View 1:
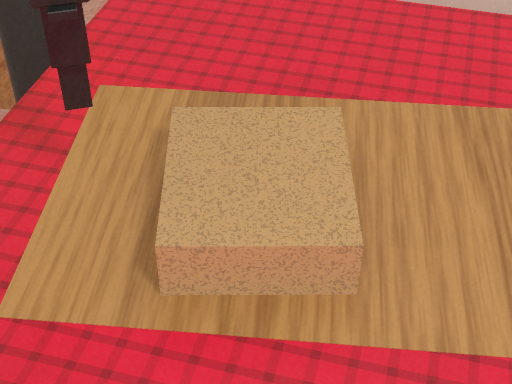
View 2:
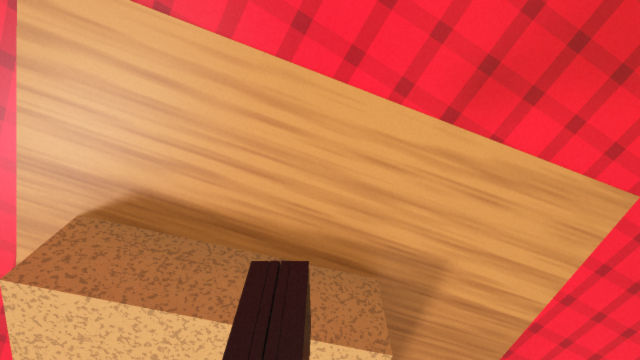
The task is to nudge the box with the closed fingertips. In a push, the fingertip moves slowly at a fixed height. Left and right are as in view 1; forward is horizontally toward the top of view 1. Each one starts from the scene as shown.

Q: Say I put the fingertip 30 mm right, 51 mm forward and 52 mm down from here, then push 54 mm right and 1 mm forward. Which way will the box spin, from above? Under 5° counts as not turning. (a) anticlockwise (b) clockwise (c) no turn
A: b

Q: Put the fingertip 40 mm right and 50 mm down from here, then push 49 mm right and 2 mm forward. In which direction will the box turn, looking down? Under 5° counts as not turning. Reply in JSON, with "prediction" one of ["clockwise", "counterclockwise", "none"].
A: {"prediction": "clockwise"}
